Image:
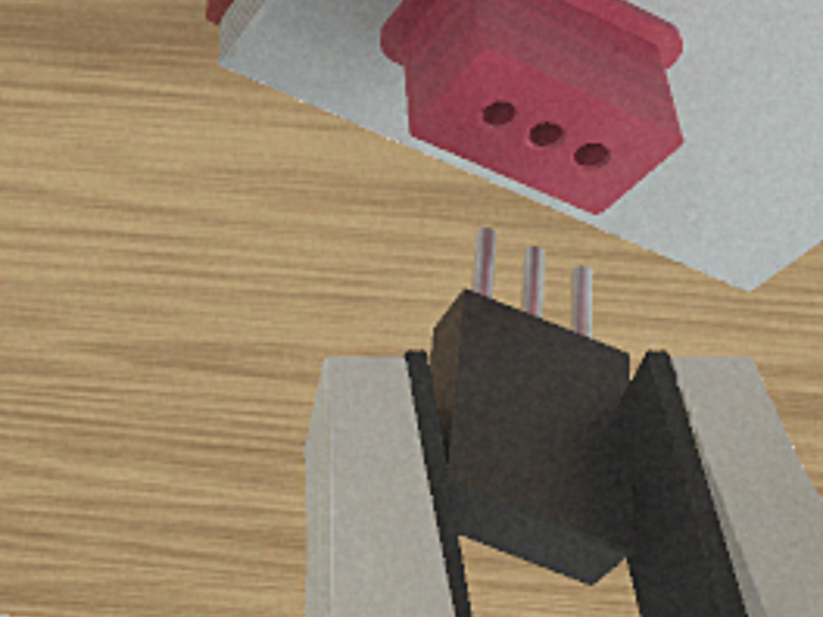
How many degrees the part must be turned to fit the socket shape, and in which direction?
9° clockwise
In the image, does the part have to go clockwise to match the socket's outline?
Yes.
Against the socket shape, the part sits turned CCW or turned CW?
CCW
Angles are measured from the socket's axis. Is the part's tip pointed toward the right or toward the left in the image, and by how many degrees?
Toward the right, 7°
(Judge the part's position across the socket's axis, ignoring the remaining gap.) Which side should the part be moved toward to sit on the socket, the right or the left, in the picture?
right
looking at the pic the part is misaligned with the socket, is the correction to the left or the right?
to the right
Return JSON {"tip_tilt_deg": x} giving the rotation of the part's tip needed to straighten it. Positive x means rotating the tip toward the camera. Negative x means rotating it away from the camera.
{"tip_tilt_deg": 7}
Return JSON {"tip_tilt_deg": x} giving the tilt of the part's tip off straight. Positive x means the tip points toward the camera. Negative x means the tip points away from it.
{"tip_tilt_deg": -7}
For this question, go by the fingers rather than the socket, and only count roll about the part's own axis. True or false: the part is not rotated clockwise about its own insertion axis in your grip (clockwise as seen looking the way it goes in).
False
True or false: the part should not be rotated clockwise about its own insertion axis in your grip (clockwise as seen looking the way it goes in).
True
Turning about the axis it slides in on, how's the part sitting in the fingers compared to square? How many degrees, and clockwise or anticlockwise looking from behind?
17 degrees clockwise
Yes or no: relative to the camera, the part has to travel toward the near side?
Yes
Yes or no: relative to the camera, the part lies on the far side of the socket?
Yes
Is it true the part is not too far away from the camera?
No
